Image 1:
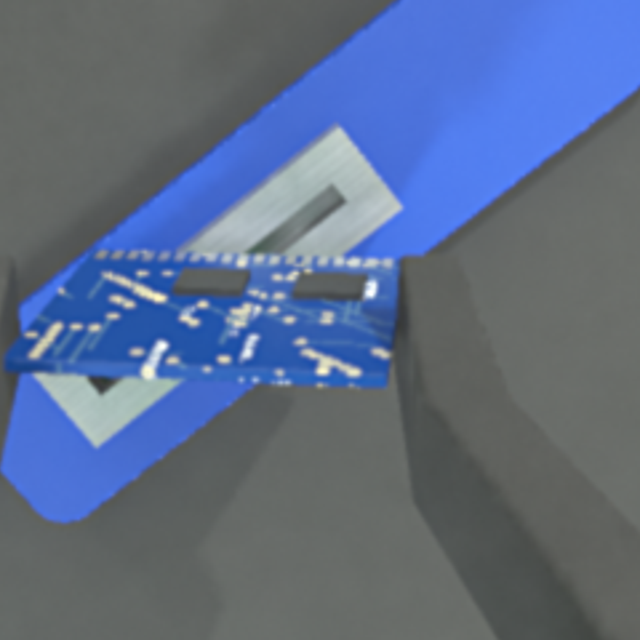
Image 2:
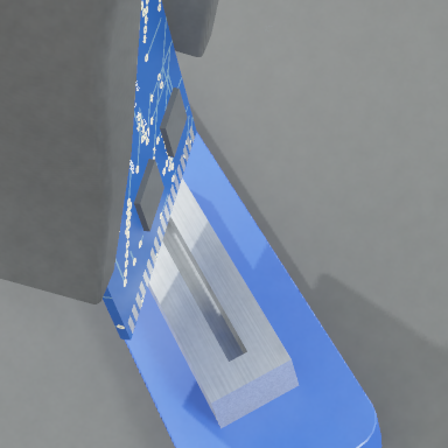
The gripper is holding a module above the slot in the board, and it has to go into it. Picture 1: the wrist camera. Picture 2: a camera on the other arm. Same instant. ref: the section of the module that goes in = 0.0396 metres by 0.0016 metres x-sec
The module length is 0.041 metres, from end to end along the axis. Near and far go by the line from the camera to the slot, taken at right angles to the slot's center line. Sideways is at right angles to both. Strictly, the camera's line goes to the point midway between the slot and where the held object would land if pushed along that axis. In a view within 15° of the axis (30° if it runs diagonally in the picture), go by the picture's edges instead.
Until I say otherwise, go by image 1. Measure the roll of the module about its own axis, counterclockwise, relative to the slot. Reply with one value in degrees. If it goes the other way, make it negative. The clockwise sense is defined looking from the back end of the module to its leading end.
-39
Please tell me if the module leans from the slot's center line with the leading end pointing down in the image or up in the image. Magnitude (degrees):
6 degrees up
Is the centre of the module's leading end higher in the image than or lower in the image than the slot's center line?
Higher
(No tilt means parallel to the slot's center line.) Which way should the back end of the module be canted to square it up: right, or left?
It should be canted right.
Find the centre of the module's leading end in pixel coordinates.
(247, 259)
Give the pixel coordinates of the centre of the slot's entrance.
(214, 291)
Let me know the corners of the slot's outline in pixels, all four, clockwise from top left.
(85, 378), (332, 182), (347, 202), (101, 396)
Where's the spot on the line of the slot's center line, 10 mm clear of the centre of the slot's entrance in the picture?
(213, 307)
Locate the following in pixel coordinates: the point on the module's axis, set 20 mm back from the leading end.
(222, 309)
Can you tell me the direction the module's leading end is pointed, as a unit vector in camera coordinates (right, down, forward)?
[0.14, -0.33, 0.94]
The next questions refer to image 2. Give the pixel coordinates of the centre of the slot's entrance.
(188, 267)
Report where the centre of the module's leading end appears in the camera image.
(161, 229)
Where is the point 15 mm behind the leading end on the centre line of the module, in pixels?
(144, 179)
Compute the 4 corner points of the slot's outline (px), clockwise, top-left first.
(136, 193), (153, 185), (247, 351), (228, 361)
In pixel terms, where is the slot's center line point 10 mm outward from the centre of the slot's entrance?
(173, 227)
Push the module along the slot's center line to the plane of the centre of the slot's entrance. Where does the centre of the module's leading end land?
(167, 245)
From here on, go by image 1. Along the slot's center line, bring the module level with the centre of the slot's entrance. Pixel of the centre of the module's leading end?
(247, 254)
